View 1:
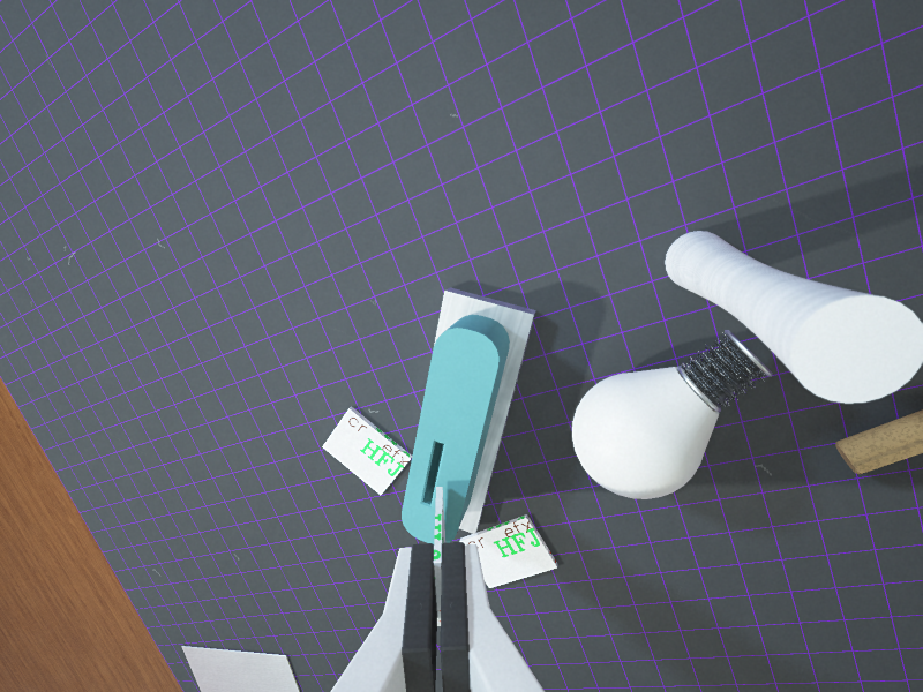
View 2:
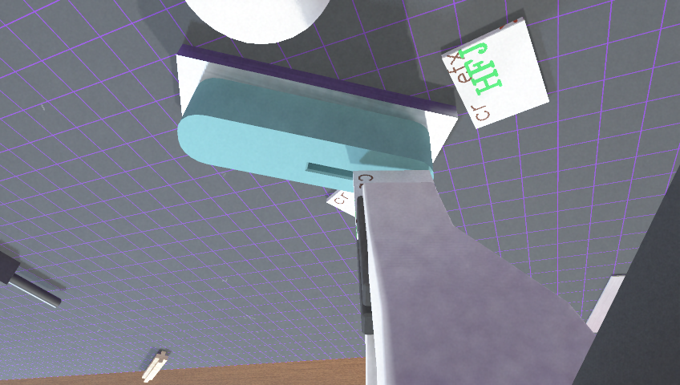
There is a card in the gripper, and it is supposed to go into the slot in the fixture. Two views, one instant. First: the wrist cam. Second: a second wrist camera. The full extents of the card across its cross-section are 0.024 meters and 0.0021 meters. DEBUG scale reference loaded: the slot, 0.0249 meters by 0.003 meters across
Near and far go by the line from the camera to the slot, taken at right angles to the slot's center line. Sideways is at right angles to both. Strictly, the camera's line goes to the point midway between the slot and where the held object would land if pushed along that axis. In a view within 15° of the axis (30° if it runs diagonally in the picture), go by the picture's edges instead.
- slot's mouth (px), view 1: [432, 474]
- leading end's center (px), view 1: [441, 515]
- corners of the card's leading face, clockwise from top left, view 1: [436, 486], [442, 486], [445, 542], [439, 542]
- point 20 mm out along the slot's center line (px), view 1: [410, 510]
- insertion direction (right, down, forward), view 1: [0.27, -0.28, 0.92]
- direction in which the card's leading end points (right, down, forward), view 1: [-0.03, -0.35, 0.94]
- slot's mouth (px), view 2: [345, 174]
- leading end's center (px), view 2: [390, 172]
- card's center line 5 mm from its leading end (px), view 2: [392, 181]
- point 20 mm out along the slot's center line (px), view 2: [341, 224]
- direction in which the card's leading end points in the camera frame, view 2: [-0.01, -0.53, 0.84]
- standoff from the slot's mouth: 1.3 mm
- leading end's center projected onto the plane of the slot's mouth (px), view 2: [390, 169]
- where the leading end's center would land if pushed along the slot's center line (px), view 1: [442, 512]
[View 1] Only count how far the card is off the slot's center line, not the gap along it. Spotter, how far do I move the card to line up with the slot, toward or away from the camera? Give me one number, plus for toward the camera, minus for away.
+11.6 mm
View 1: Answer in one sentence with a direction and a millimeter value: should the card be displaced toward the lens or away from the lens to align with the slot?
It should be displaced 11.6 mm toward the lens.
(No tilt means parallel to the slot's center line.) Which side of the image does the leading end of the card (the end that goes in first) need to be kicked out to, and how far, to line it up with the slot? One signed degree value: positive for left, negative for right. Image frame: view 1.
-17°
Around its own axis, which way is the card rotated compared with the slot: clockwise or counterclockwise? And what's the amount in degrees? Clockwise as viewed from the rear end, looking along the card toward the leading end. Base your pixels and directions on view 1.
counterclockwise, 13 deg
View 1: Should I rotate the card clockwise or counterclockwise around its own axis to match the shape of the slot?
clockwise
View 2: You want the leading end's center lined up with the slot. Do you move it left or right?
left
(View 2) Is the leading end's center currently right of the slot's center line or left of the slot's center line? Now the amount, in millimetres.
right, 14.5 mm
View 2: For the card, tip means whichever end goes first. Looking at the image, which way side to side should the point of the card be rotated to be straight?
Right
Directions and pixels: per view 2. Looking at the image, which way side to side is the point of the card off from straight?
Left
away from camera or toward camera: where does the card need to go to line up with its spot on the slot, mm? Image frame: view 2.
away from camera, 2.8 mm
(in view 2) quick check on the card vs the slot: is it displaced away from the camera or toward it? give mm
toward the camera, 2.8 mm
